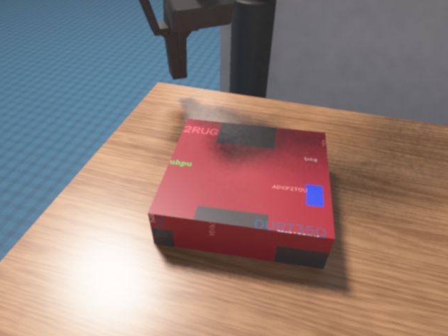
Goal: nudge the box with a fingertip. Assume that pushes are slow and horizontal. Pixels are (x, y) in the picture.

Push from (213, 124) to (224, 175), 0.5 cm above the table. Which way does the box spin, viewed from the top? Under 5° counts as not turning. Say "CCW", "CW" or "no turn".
CCW
